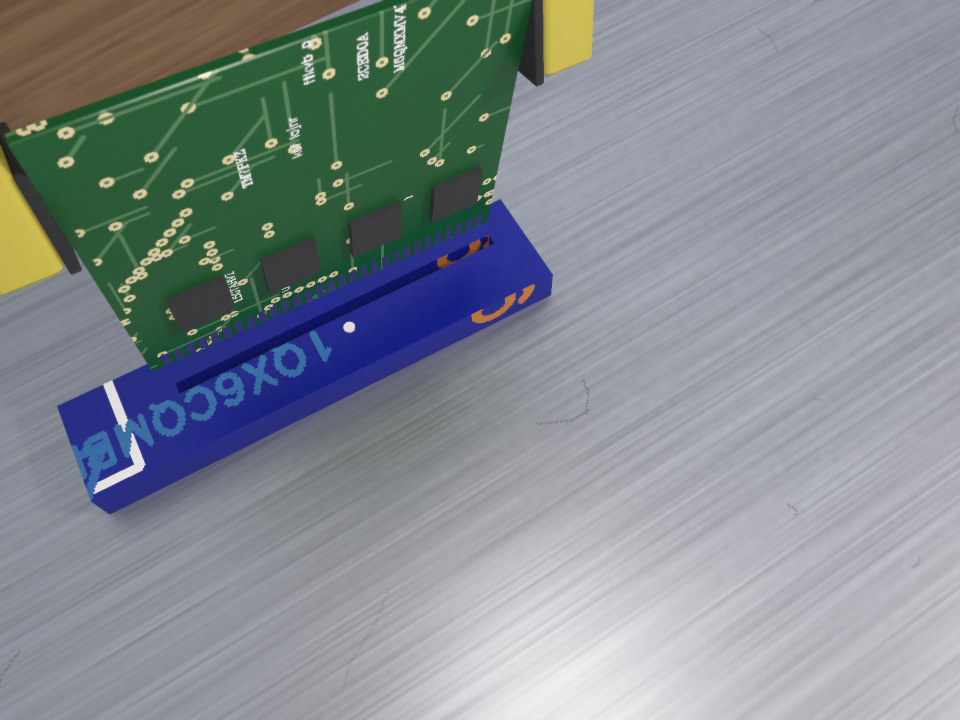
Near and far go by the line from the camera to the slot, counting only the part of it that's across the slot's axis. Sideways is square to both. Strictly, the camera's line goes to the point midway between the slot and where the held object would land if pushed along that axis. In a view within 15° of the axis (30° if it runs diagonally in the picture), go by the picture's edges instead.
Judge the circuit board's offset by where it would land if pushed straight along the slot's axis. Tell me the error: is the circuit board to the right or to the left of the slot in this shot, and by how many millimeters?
To the left, 1 millimeter
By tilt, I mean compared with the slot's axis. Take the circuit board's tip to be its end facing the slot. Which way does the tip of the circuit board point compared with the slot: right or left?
Left
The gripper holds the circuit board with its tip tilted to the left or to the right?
The tip is tilted to the left.
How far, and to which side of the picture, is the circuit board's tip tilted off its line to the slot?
5.8° to the left
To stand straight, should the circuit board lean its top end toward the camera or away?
away
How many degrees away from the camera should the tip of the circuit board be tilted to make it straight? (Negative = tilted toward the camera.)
-5.8°
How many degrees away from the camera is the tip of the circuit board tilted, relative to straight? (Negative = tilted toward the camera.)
5.8°
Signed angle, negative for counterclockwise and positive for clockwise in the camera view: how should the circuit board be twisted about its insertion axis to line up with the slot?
1.5°
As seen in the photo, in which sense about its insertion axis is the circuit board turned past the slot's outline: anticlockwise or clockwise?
anticlockwise
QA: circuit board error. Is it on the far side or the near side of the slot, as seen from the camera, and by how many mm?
Near side, 1 mm
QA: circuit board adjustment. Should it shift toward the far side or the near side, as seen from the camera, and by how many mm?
Far side, 1 mm
